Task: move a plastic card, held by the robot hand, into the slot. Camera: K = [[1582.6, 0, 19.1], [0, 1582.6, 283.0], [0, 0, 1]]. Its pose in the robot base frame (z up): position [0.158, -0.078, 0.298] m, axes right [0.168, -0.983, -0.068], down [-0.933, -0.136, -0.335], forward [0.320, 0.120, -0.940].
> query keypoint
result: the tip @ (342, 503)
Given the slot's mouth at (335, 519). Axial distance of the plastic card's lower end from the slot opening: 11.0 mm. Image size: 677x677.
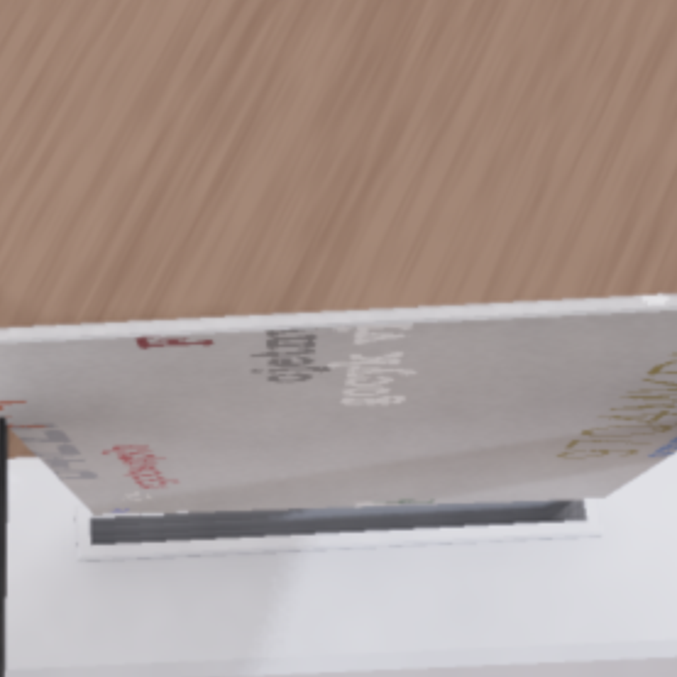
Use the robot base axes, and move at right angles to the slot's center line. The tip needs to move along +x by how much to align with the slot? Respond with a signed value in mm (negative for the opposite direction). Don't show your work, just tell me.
0.5
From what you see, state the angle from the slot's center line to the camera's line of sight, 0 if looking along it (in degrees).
13
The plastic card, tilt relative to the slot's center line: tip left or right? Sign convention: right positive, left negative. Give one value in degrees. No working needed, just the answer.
5
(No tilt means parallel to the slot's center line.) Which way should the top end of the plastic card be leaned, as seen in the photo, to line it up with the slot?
Right
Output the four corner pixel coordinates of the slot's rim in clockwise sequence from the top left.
(88, 517), (583, 492), (587, 521), (90, 545)
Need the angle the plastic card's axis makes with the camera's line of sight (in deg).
7
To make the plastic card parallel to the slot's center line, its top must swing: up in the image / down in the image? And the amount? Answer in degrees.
5° up
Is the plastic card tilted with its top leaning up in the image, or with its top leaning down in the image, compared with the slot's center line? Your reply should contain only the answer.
down
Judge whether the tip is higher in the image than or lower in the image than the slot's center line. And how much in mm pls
0.4 mm lower
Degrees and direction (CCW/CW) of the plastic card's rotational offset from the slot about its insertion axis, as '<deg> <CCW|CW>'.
2 CW
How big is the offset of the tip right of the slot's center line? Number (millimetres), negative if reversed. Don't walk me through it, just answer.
-0.6
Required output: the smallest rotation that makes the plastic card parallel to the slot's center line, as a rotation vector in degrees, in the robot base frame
[4, 5, 0]
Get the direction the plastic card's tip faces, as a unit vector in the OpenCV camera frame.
[0.16, 0.25, 0.95]
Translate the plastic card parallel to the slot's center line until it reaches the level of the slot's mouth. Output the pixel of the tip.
(330, 522)
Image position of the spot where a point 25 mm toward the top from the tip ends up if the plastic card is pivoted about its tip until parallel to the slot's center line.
(376, 448)
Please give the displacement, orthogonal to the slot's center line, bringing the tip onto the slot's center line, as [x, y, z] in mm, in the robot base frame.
[0.5, -0.5, 0.0]
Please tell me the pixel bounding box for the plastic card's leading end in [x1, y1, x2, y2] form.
[106, 490, 590, 515]
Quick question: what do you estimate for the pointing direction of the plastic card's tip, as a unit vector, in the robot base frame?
[0.09, -0.07, -0.99]
